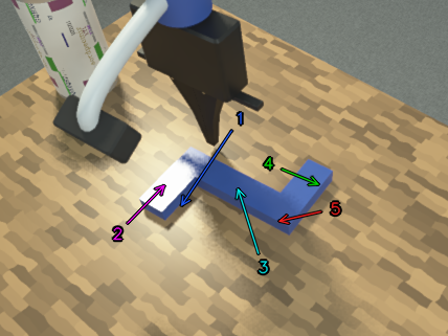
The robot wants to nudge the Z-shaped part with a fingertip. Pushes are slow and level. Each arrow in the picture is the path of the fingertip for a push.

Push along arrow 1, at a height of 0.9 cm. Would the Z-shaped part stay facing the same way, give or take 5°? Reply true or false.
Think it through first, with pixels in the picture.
The push goes from (231, 130) to (181, 205).
In the picture, it goes mostly down.
The center of mass is at (238, 189).
The push's line passes left of the center of mass.
Pushing down, left of the center of mass, turns it counterclockwise.
Answer: false
